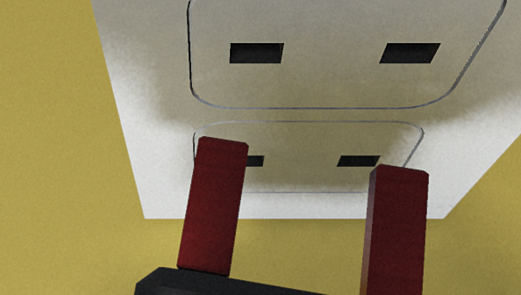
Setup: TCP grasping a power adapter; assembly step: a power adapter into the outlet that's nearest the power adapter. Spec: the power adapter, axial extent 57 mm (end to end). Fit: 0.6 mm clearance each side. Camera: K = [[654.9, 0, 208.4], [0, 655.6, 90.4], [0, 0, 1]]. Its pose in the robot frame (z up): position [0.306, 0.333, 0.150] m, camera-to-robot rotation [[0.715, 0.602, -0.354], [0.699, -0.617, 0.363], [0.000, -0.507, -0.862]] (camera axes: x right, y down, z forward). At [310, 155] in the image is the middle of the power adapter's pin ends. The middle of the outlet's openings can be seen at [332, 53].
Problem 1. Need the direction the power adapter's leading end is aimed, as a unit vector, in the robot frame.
[-0.56, 0.81, 0.20]
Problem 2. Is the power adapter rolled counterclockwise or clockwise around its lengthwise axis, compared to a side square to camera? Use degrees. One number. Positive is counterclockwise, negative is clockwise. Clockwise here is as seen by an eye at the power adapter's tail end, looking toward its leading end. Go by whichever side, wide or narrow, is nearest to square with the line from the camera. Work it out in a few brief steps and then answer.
Across its leading end, its midline runs from [199, 138] to [424, 173]
Square to the camera, that would run from [200, 141] to [427, 171]
So it's rolled about 6° clockwise
Answer: -6
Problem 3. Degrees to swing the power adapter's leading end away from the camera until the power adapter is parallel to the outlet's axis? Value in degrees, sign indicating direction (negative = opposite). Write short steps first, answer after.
If it were straight, the power adapter would be seen about 66° from end-on
It's seen about 76° from end-on
Its tail end leans 76 - 66 = 10° away from the camera, so its leading end points toward the camera
Answer: +10
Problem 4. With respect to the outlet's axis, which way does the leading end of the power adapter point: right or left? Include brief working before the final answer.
Leading end at [310, 155]
10 mm back along its center line: [301, 235]
If it were straight, that would be at [317, 233]
The difference has a component of 16.8 px left
At about 8.46 px/mm, that's 16.8 / 8.46 = 2.0 mm
Its tail end leans asin(2.0 / 10) = 12° that way, so its leading end points right
Answer: Right
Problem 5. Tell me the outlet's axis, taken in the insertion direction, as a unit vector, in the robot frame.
[-0.70, 0.72, 0.00]
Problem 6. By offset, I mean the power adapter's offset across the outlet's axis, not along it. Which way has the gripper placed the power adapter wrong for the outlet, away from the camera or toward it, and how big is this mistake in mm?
Toward the camera, 4.2 mm.
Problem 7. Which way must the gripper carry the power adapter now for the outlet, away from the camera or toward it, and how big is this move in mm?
Away from the camera, 4.2 mm.
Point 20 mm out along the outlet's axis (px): [347, 183]
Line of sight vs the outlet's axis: 57°
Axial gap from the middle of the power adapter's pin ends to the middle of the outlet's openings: 17.6 mm
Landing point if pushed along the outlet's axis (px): [300, 40]
